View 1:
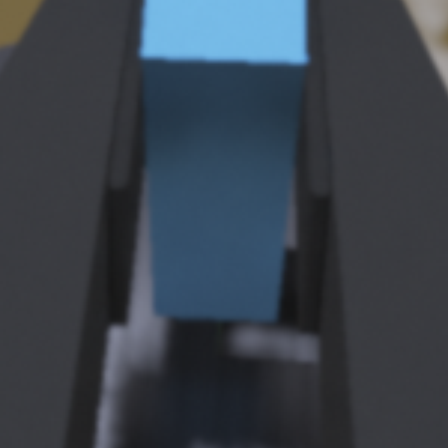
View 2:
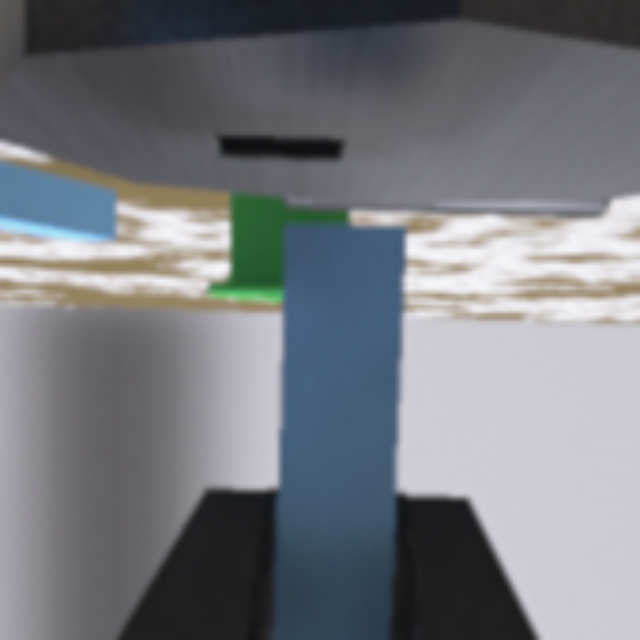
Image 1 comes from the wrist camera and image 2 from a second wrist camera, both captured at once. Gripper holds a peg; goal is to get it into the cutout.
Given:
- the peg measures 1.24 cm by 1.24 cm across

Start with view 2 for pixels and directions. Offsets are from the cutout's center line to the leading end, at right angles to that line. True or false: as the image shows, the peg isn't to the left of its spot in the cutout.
True
